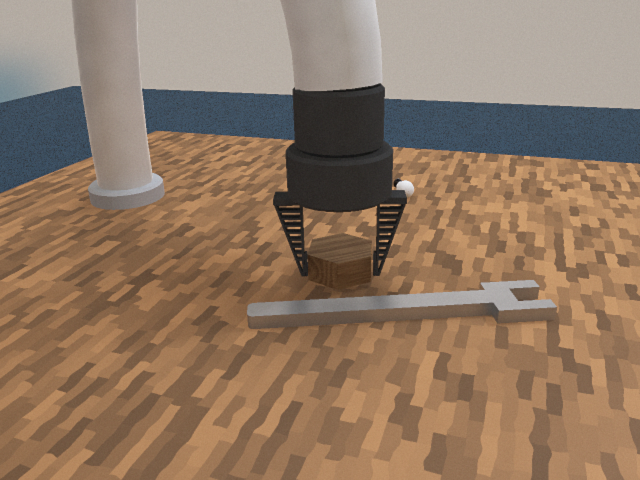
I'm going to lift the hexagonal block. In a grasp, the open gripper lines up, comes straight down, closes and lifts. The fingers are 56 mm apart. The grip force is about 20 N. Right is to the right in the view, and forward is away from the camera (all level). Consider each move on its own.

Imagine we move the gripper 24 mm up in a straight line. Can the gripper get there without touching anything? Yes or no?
Yes

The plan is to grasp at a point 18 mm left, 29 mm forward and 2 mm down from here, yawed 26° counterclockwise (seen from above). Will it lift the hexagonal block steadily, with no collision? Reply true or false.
false

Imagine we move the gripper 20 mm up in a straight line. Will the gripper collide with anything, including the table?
No

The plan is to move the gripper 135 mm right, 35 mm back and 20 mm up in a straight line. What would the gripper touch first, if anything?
The hexagonal block
